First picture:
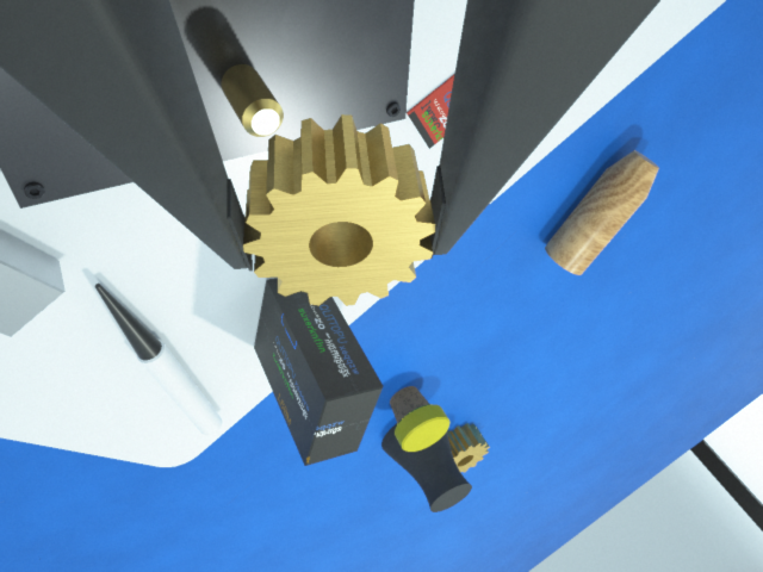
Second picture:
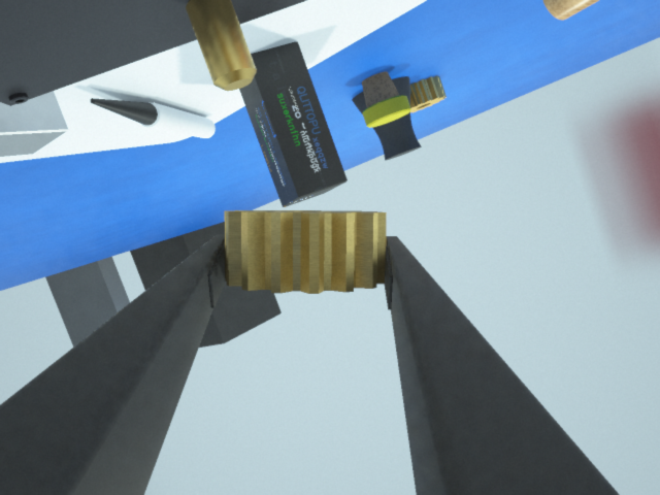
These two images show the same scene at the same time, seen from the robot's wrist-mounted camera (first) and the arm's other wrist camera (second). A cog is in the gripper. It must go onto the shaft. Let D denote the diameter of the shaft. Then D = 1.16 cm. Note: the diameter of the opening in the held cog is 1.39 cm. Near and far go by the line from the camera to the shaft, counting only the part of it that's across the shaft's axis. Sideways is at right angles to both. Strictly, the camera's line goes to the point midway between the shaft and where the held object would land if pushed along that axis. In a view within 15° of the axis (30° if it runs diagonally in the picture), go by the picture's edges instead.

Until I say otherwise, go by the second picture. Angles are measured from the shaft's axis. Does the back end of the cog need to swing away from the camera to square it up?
No

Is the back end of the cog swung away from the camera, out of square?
Yes

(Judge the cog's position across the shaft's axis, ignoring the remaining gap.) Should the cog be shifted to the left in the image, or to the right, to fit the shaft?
It should be shifted to the left.

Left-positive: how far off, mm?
-5 mm

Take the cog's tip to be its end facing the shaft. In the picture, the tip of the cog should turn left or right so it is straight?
left

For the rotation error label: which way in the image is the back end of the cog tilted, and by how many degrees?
Left, 20°

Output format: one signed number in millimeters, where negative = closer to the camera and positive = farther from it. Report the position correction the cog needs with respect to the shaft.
2

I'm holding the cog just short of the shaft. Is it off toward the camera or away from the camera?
It's off toward the camera.
